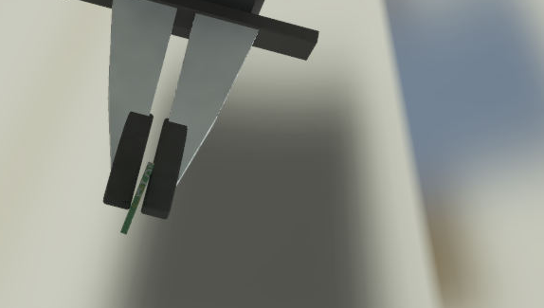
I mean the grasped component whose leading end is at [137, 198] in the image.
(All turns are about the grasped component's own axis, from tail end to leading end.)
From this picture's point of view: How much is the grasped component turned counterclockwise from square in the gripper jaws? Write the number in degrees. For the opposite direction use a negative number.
-7

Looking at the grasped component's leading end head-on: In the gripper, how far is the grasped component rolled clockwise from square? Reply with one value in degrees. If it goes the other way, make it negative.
7

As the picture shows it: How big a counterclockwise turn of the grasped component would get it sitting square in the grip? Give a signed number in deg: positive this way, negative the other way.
7

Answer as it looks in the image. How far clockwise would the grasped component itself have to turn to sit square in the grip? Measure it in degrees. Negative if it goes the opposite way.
-7
